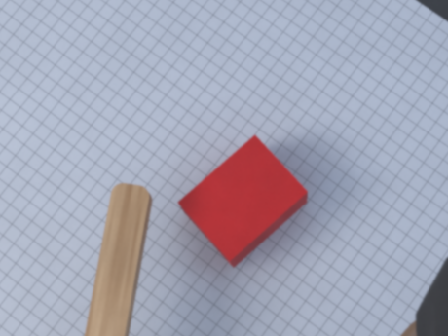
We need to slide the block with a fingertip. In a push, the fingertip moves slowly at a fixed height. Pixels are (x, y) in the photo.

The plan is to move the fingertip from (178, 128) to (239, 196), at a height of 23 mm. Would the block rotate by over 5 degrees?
No
